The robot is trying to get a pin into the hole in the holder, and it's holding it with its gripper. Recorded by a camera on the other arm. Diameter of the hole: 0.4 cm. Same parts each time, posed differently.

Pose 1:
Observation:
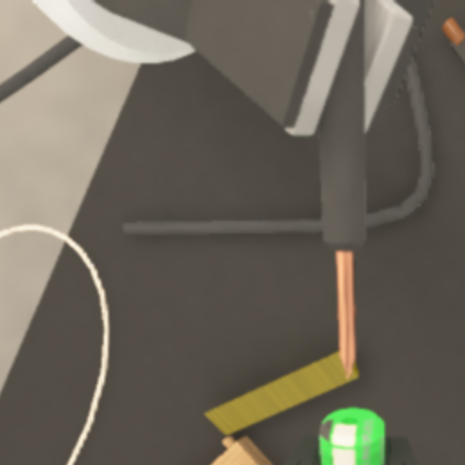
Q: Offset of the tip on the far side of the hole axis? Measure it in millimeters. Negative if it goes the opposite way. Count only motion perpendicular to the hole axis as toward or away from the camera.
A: 0.0
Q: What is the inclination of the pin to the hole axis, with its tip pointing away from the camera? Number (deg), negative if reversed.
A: 0
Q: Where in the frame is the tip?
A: (348, 378)
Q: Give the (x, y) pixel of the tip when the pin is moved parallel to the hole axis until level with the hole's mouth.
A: (349, 420)

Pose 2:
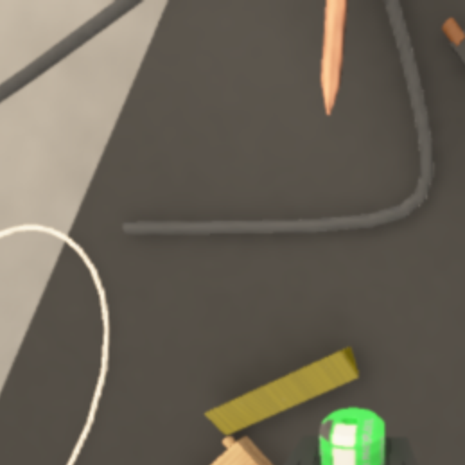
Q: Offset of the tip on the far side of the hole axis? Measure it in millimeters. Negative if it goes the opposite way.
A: 1.4
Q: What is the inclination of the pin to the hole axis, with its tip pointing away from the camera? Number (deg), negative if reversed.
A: 7
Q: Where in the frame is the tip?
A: (328, 114)
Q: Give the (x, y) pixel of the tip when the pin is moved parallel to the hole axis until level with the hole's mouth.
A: (339, 418)

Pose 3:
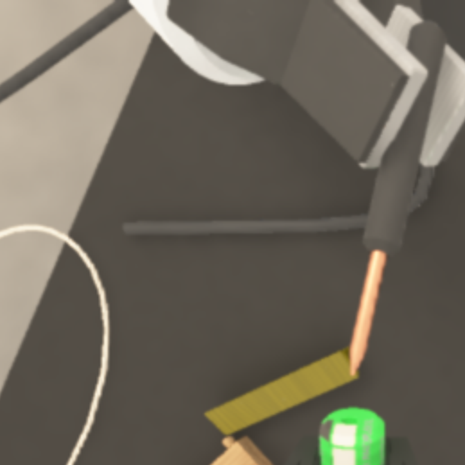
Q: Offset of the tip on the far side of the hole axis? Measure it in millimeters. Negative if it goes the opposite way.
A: -0.7
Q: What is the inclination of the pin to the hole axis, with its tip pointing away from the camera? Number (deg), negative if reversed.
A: -27
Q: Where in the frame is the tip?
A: (352, 375)
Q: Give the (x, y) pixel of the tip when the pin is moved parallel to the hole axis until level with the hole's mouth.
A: (353, 421)
